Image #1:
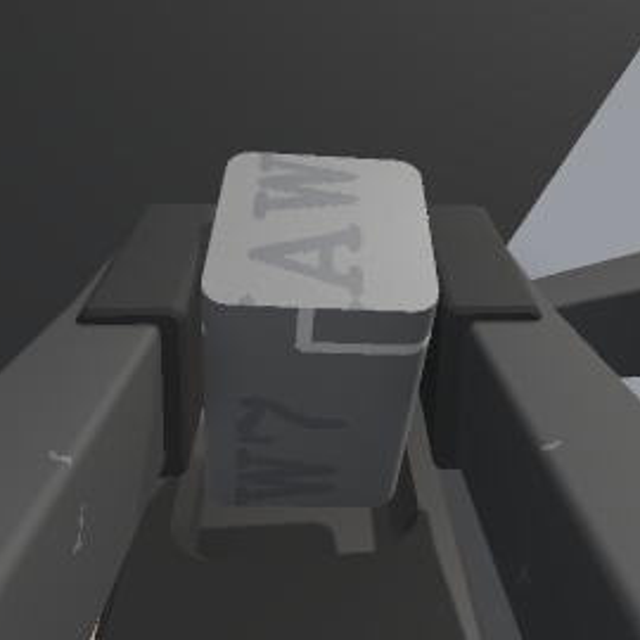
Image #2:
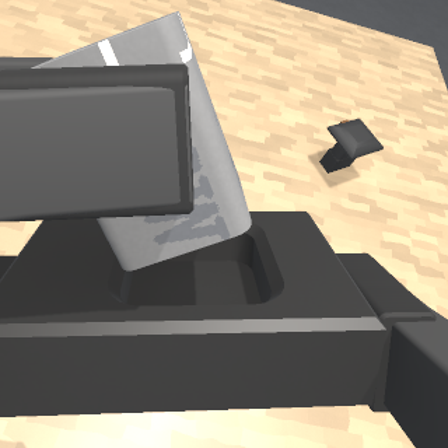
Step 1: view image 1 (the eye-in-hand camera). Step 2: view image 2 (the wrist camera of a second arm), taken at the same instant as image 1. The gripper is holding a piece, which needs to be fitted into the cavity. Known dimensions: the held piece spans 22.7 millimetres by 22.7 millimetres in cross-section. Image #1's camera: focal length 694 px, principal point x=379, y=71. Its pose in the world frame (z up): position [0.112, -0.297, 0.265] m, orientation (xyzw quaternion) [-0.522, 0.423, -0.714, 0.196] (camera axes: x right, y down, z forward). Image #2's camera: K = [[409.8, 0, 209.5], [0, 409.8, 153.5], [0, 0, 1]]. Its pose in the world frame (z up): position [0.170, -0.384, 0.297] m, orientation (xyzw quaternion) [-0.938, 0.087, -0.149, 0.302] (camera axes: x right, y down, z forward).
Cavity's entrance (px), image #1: x=298, y=461
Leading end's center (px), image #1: x=304, y=415
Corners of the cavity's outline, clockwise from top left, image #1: x=212, y=403, x=383, y=397, x=407, y=535, x=181, y=547
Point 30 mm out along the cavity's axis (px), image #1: x=301, y=250
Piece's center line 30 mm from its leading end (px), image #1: x=321, y=248
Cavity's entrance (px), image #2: x=195, y=254
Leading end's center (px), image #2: x=186, y=217
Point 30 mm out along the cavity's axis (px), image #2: x=198, y=98
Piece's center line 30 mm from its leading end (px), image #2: x=119, y=61
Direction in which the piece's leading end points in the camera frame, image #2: [0.34, 0.88, 0.34]
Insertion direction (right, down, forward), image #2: [-0.03, 0.95, 0.30]
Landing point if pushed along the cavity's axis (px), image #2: x=185, y=256
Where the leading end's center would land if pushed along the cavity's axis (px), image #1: x=303, y=470
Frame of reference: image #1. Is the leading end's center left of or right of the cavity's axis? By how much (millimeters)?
Right, 0.8 mm
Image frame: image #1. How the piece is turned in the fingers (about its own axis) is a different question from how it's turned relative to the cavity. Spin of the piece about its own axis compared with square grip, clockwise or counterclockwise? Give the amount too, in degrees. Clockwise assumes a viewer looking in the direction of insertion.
Clockwise, 1°
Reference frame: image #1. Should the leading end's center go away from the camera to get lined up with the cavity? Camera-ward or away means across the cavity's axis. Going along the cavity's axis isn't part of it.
Yes
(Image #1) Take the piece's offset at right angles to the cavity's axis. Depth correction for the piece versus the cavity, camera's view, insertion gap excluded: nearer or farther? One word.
farther
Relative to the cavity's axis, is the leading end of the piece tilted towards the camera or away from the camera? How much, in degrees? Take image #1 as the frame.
Away, 22°
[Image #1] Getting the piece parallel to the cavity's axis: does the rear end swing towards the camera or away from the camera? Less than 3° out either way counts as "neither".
Away
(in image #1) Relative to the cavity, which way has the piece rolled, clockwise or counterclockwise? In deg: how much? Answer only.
Clockwise, 1°
